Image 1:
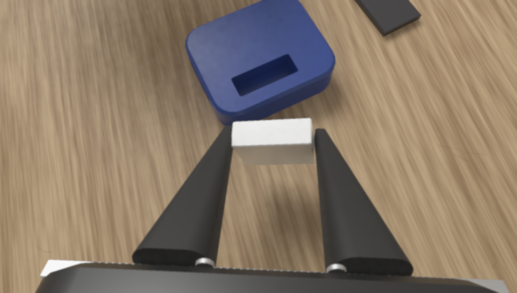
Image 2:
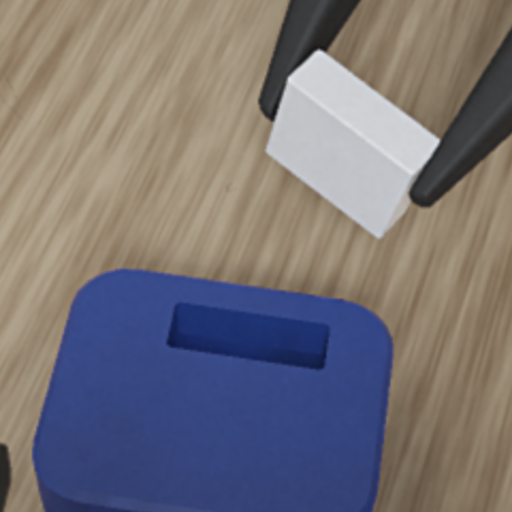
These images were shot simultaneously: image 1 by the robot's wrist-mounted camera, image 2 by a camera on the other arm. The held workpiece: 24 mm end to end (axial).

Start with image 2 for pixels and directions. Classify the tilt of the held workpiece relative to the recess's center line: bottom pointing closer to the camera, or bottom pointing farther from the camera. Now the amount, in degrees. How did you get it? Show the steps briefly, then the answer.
Bottom at (335, 180)
20 mm back along its center line: (360, 123)
If it were straight, that would be at (347, 111)
The difference has a component of 8.2 px closer to the camera
At about 3.46 px/mm, that's 8.2 / 3.46 = 2.4 mm
Its top leans asin(2.4 / 20) = 7° that way, so its bottom points farther from the camera
Answer: farther, 7 degrees
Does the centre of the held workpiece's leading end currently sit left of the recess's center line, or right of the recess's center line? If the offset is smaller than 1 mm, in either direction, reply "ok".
right
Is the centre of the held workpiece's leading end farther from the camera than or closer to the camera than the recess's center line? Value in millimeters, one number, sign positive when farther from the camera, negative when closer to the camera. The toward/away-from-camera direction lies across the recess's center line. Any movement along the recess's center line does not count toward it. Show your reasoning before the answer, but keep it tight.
Image 2: bottom at (335, 180), recess at (248, 335)
Image 1: bottom at (280, 153), recess at (264, 74)
Let g be the gap along the axis, d the offset away from image 2's camera, and s the offset to the right in image 2
s ≈ 14.2 mm
In image 2 it looks 35.9 mm out along the axis: 0.6 g + 0.8 d - 0.04 s = 35.9
In image 1 it looks -35.8 mm out along the axis: 0.51 g - 0.77 d - 0.38 s = -35.8
Solving: g = 4.3 mm, d = 42.3 mm
Answer: 42.3
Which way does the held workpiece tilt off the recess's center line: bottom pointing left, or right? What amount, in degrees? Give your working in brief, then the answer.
Bottom at (335, 180)
20 mm back along its center line: (360, 123)
If it were straight, that would be at (347, 111)
The difference has a component of 14.0 px right
At about 4.8 px/mm, that's 14.0 / 4.8 = 2.9 mm
Its top leans asin(2.9 / 20) = 8° that way, so its bottom points left
Answer: left, 8 degrees
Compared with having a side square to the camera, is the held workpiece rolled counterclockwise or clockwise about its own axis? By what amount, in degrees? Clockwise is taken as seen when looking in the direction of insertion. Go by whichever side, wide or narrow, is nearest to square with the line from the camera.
clockwise, 17 degrees
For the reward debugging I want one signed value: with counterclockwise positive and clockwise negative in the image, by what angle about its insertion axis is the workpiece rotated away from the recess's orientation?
-28°
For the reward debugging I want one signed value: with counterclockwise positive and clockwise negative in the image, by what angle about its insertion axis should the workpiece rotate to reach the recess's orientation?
28°
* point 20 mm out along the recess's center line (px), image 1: (264, 52)
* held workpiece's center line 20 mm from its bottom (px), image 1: (272, 136)
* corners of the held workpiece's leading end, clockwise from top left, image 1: (247, 144), (314, 141), (314, 163), (246, 164)
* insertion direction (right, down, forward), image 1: [0.03, 0.34, 0.94]
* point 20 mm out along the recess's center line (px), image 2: (254, 274)
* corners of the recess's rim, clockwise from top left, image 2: (175, 301), (330, 324), (324, 370), (165, 346)
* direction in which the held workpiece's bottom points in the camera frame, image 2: [-0.16, 0.34, 0.93]
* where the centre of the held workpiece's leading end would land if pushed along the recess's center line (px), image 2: (333, 193)
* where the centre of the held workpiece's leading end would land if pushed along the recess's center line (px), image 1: (279, 156)
